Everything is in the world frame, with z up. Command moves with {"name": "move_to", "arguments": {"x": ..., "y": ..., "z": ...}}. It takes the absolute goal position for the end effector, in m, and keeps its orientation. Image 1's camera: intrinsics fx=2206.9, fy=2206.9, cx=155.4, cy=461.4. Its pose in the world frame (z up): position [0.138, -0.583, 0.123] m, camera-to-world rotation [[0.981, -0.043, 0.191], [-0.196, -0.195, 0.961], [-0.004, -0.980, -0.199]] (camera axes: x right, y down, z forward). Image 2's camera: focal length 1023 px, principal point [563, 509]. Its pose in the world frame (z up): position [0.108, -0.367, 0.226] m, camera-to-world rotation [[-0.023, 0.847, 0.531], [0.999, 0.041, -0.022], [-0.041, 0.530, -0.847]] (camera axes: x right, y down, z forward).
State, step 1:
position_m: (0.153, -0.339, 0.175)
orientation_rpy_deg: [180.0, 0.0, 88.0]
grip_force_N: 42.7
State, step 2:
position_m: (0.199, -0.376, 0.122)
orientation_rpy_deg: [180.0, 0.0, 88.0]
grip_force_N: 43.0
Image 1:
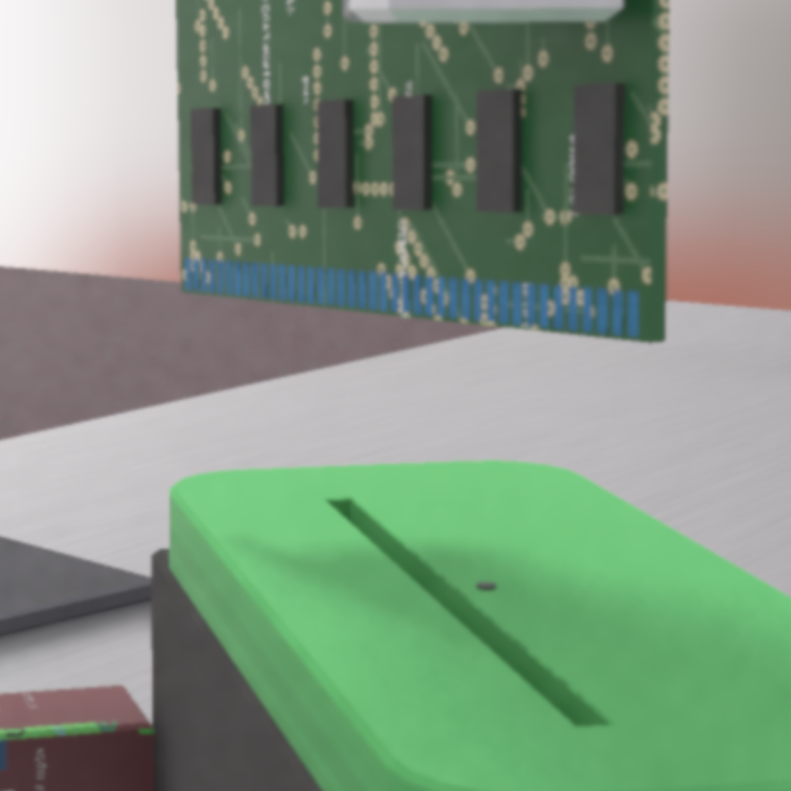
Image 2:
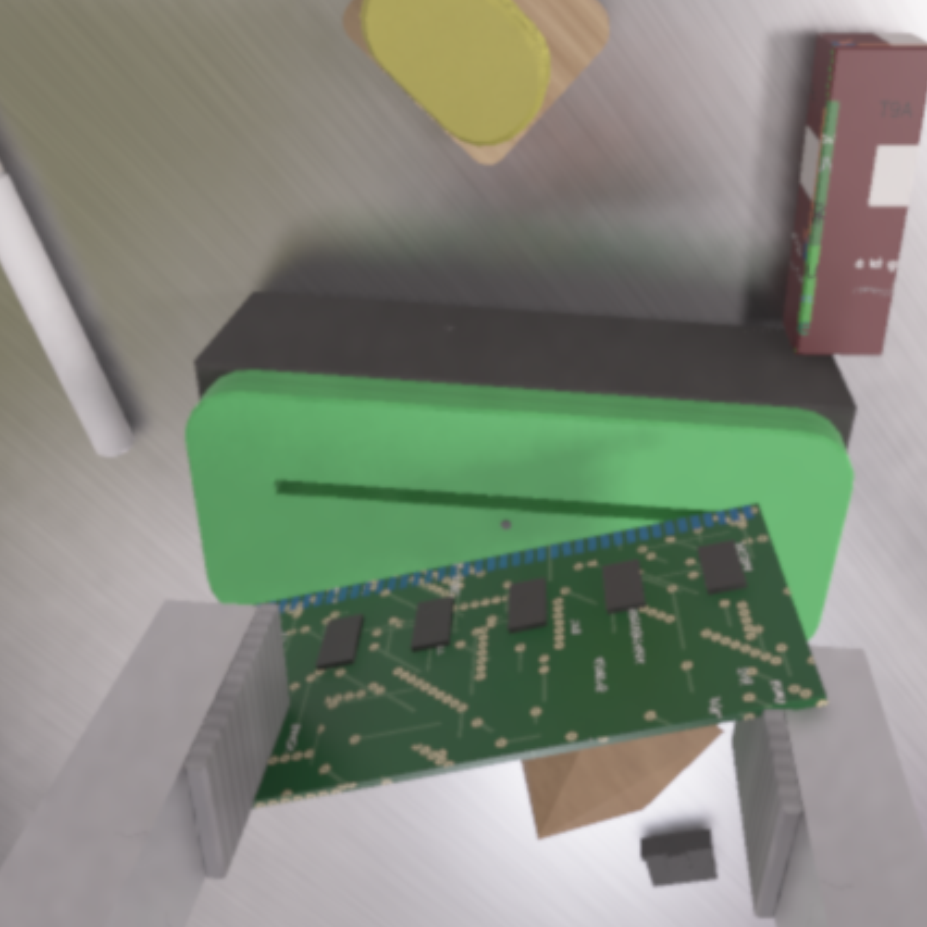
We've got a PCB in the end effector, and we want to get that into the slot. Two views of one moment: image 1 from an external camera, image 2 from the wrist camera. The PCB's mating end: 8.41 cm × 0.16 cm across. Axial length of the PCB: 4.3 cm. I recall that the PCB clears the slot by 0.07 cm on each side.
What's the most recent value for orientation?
[180.0, 0.0, 88.0]
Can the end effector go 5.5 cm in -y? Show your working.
Now at (0.199, -0.376, 0.122)
Move by (0.000, -0.055, 0.000)
x: 0.199 + 0.000 = 0.199
y: -0.376 - 0.055 = -0.431
z: 0.122 + 0.000 = 0.122
Answer: {"name": "move_to", "arguments": {"x": 0.199, "y": -0.431, "z": 0.122}}
